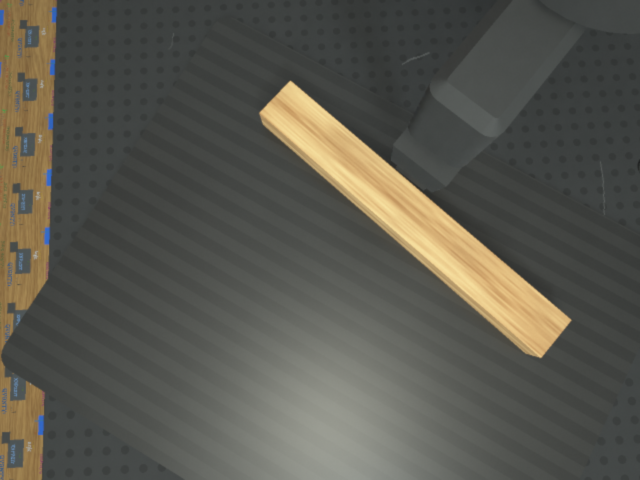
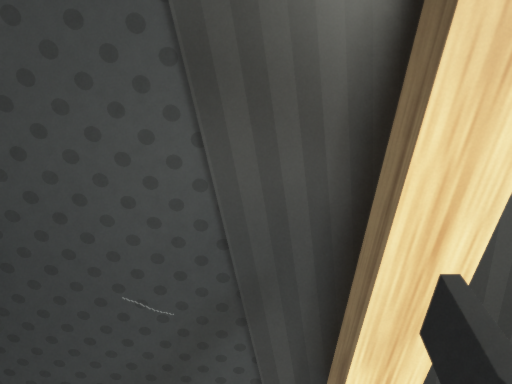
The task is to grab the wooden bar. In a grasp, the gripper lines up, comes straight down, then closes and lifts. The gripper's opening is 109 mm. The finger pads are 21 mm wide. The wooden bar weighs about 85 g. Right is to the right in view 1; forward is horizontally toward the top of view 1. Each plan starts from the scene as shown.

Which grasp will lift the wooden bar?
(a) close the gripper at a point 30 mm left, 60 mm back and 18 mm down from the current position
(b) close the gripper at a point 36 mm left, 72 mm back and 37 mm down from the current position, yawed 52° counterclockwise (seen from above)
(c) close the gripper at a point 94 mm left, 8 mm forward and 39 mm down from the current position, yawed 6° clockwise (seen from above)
(c)

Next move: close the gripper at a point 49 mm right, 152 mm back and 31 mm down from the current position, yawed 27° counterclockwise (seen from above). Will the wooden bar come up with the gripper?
No

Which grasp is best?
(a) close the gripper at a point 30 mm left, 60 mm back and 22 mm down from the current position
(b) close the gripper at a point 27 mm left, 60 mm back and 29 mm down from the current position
(b)
